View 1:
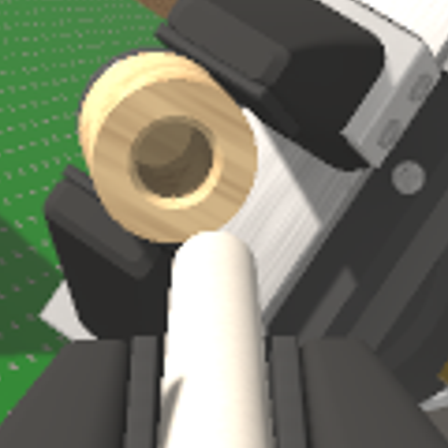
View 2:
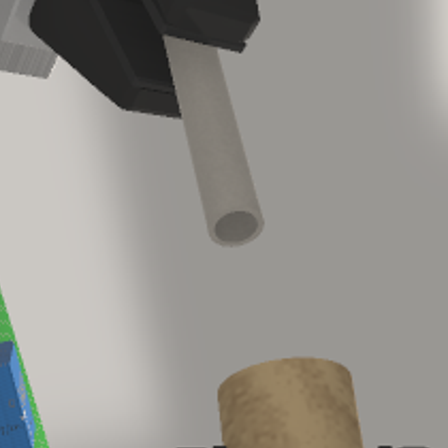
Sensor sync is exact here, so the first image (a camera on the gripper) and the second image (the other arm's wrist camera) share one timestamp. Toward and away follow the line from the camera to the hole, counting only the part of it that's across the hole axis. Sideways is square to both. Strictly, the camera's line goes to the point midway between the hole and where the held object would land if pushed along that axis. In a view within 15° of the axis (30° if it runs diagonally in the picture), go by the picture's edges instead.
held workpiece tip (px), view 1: [214, 271]
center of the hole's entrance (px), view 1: [175, 162]
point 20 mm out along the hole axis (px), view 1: [202, 207]
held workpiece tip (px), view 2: [236, 227]
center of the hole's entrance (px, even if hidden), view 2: [284, 387]
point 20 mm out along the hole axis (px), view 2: [267, 265]
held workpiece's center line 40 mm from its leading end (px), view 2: [191, 49]
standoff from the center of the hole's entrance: 24.9 mm
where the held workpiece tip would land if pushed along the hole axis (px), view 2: [255, 381]
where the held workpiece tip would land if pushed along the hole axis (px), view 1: [179, 206]

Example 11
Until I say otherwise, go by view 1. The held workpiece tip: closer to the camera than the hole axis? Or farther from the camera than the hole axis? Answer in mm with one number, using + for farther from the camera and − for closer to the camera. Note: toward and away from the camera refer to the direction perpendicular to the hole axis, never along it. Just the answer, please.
4.8

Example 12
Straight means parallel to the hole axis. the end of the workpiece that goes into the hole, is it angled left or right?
right

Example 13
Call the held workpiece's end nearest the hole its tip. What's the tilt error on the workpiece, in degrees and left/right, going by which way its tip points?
8.1° right
